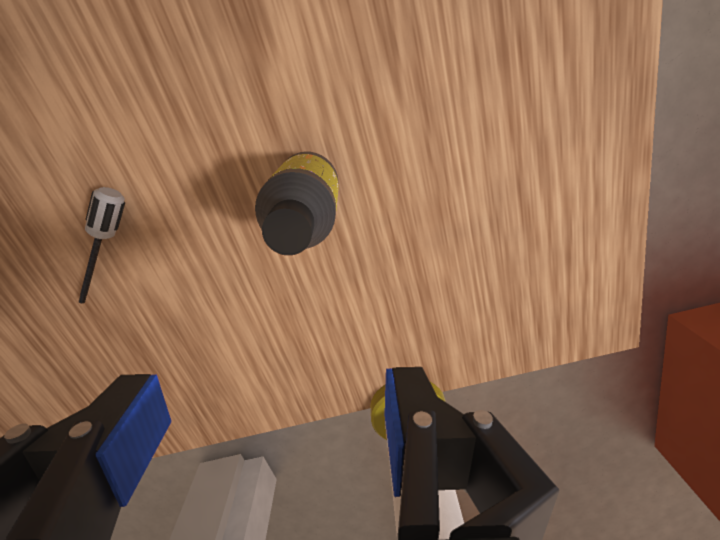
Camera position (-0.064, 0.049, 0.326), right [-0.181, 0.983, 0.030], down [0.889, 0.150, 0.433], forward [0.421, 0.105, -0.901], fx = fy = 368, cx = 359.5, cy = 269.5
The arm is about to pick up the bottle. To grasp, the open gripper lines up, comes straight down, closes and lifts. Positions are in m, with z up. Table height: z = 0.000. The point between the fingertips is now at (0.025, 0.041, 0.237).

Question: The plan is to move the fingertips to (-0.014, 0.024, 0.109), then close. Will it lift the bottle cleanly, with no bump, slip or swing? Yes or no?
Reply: No
